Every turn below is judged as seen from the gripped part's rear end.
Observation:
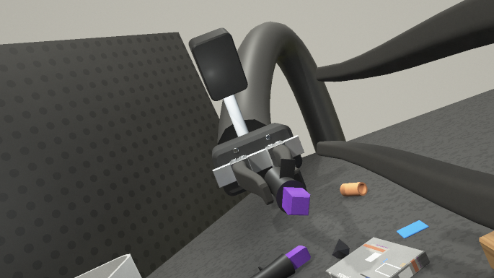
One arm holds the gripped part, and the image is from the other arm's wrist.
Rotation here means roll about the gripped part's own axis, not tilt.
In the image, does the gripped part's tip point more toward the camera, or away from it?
Toward

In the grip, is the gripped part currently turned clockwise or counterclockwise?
Counterclockwise
